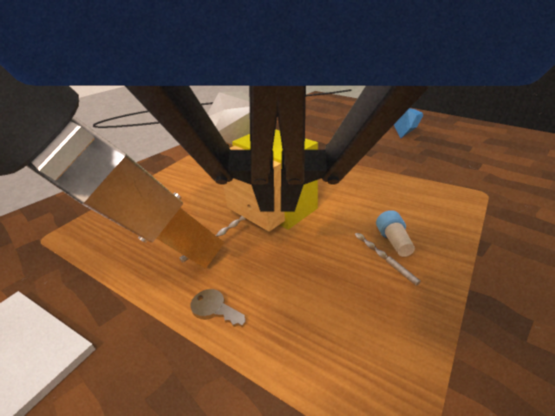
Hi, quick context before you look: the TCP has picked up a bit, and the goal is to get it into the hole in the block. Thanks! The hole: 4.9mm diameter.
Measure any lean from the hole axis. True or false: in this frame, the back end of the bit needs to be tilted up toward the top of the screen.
True
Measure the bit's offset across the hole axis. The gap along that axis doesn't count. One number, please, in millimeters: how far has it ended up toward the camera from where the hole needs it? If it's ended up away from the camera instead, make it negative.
-7 mm
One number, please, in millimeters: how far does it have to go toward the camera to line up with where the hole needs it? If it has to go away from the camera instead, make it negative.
+7 mm
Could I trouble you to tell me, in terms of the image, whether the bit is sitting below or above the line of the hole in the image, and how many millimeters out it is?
Below, 4 mm
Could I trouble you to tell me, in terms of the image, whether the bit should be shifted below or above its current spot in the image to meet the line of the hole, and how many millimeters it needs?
Above, 4 mm
